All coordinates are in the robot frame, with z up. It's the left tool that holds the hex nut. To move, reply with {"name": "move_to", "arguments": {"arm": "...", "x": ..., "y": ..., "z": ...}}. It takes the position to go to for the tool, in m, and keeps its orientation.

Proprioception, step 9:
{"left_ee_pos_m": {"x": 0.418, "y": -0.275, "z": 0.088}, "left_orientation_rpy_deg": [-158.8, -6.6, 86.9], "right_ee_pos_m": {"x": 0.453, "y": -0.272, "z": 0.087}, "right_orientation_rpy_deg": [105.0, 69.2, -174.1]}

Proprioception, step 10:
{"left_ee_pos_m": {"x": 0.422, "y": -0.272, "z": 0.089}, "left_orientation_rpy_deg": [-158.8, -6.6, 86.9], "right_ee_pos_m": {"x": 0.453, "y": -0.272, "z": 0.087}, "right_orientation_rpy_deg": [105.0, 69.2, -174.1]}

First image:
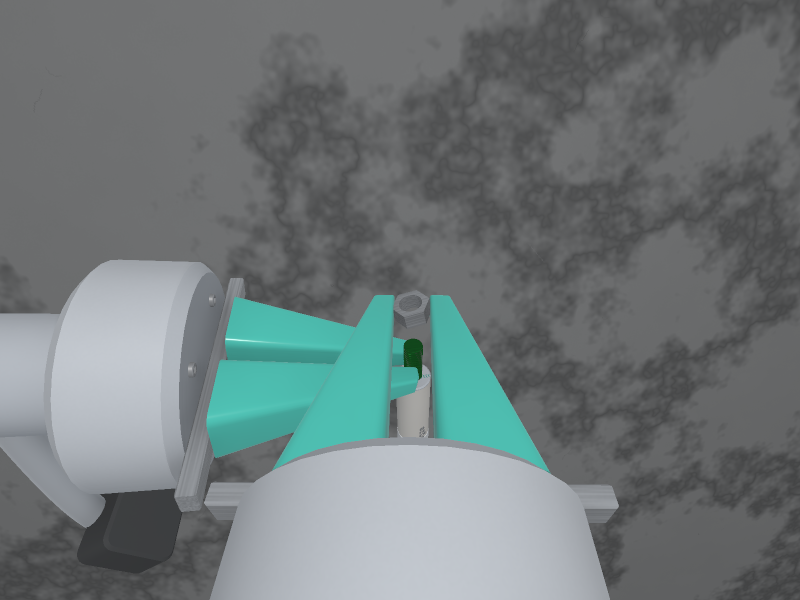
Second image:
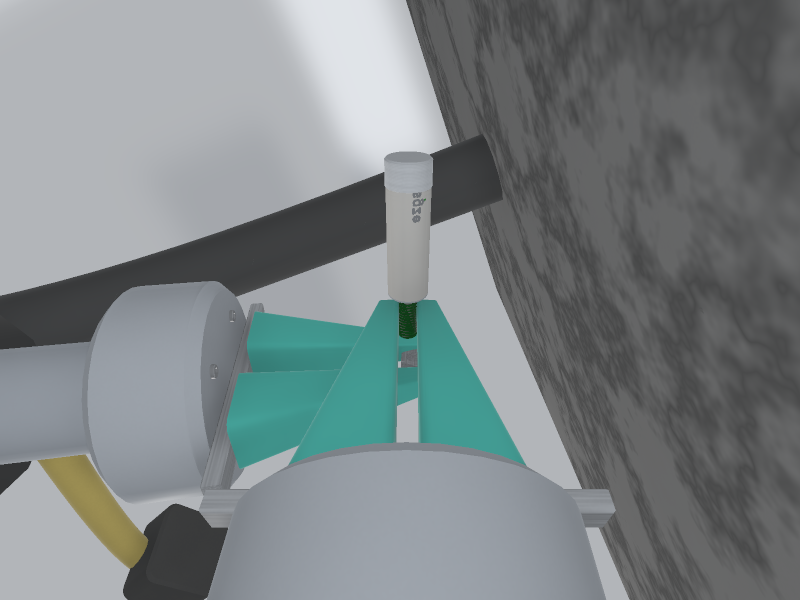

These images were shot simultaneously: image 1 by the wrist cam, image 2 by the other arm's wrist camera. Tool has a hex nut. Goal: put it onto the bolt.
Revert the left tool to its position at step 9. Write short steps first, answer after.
Now at {"x": 0.422, "y": -0.272, "z": 0.089}
Move by {"x": -0.004, "y": -0.003, "z": -0.001}
x: 0.422 - 0.004 = 0.418
y: -0.272 - 0.003 = -0.275
z: 0.089 - 0.001 = 0.088
=> {"name": "move_to", "arguments": {"arm": "left", "x": 0.418, "y": -0.275, "z": 0.088}}

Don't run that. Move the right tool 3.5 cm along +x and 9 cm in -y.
{"name": "move_to", "arguments": {"arm": "right", "x": 0.488, "y": -0.362, "z": 0.087}}
